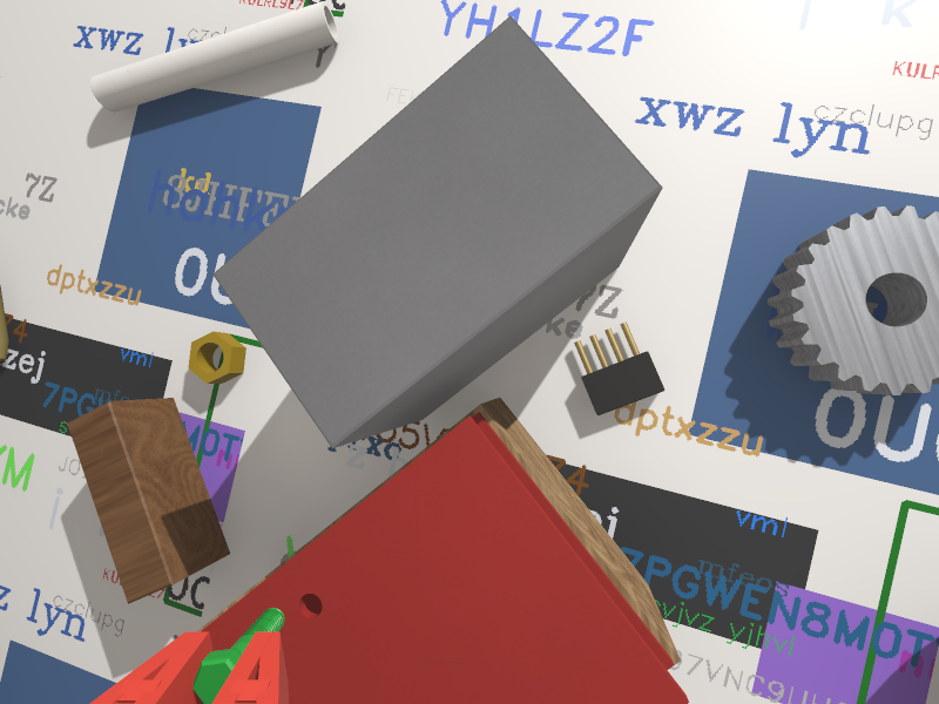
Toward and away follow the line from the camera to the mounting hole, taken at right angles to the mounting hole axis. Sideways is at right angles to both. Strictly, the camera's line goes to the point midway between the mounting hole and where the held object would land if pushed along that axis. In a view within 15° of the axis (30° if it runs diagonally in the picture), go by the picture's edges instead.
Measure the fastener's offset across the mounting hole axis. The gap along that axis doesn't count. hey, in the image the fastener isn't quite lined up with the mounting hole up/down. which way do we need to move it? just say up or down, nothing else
down
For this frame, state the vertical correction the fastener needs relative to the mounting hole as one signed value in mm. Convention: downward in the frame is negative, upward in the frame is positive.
-3.2 mm
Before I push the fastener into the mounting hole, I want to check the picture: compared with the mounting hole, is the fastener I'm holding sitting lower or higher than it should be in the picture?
higher
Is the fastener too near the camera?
No
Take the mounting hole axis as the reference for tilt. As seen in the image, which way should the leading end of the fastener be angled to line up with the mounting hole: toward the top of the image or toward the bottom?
bottom
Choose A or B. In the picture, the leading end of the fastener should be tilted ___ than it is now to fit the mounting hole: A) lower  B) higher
A
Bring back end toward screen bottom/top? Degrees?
Toward screen top, 6°
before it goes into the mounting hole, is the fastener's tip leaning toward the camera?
no
